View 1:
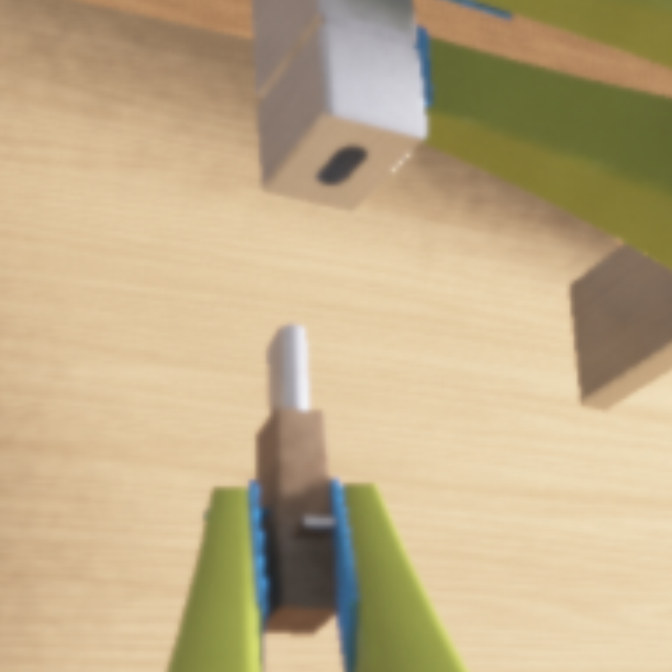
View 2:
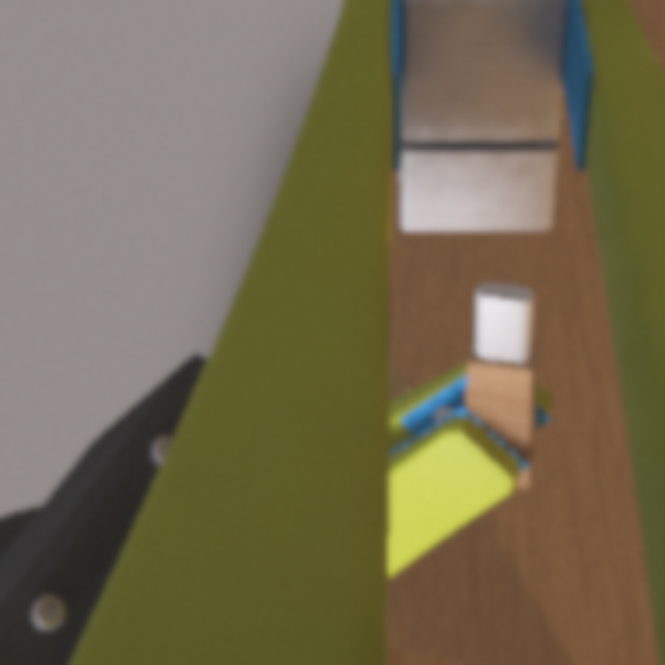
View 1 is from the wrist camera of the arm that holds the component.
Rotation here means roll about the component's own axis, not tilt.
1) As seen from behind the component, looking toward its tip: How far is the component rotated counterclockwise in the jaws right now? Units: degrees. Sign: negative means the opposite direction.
-14
